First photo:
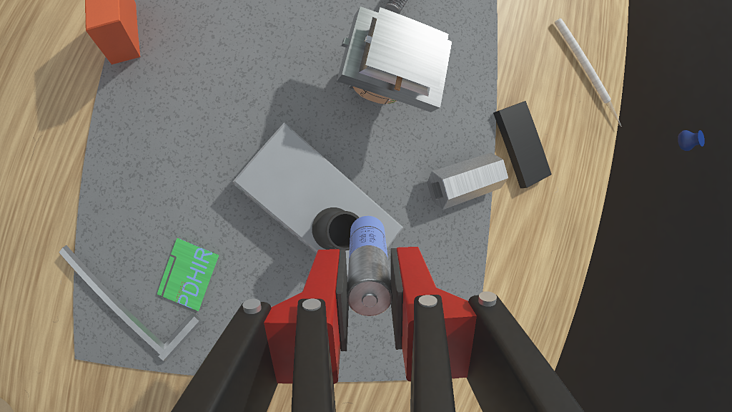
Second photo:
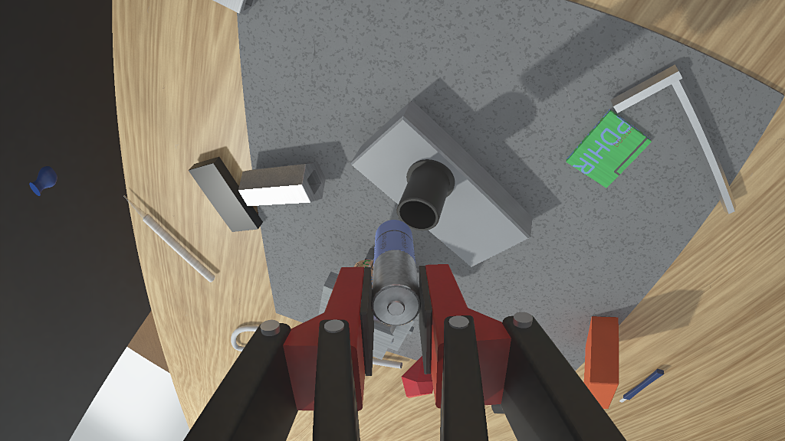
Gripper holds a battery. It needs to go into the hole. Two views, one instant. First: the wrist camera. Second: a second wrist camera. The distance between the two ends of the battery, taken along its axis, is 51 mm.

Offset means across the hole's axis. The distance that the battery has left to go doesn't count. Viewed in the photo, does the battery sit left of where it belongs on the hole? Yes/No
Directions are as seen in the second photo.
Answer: Yes

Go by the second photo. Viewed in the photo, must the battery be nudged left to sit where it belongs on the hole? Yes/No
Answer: No

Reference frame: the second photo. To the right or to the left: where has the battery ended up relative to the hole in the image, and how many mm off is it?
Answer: To the left, 6 mm

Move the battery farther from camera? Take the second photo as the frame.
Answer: No

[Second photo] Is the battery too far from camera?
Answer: Yes

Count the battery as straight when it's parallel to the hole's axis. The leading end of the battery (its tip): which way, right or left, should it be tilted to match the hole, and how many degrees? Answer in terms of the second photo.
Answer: Right, 10°

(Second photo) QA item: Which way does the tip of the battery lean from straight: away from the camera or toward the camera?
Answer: The tip leans 27° away from the camera.

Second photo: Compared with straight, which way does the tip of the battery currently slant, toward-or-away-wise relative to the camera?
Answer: Away from the camera

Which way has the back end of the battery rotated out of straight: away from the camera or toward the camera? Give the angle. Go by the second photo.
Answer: Toward the camera, 27°
